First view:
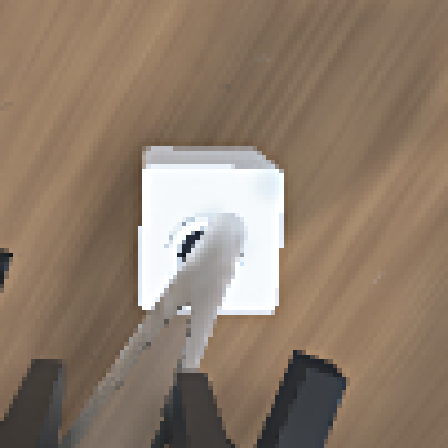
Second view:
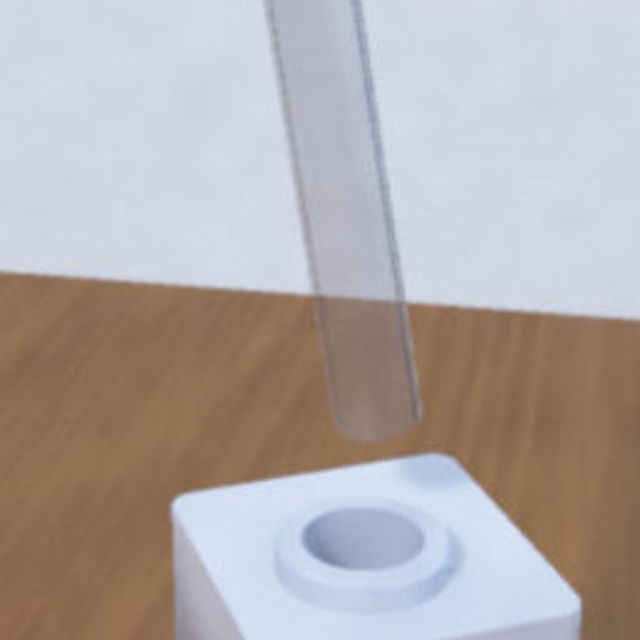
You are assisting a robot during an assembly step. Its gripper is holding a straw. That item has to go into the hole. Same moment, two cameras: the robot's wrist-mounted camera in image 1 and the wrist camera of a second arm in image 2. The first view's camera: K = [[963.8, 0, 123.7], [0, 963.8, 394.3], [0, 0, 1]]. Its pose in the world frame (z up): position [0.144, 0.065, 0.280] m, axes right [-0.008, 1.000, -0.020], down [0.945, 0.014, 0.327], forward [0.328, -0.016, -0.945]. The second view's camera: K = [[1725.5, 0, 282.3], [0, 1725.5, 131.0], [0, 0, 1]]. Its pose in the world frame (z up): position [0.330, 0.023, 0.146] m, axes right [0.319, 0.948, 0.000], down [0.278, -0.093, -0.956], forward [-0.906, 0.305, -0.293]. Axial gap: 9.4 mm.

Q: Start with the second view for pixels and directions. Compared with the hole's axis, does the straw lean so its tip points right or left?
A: right
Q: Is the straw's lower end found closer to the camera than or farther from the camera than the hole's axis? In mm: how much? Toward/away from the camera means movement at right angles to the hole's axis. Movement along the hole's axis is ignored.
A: farther, 8 mm
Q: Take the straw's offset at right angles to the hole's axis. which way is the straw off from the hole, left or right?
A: right
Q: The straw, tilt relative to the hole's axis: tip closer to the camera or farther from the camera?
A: farther
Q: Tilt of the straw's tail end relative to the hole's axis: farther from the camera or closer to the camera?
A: closer
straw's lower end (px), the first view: [227, 233]
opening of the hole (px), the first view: [204, 255]
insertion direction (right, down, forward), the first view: [0.02, -0.33, 0.94]
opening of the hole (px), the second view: [363, 537]
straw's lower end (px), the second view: [377, 418]
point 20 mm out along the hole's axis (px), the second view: [365, 355]
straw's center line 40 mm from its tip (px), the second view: [320, 51]
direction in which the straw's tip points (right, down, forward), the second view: [0.16, 0.93, 0.33]
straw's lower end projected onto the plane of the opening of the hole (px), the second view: [376, 499]
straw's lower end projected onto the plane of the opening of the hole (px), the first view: [223, 226]
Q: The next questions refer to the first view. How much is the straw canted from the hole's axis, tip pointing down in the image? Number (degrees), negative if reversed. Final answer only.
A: 1
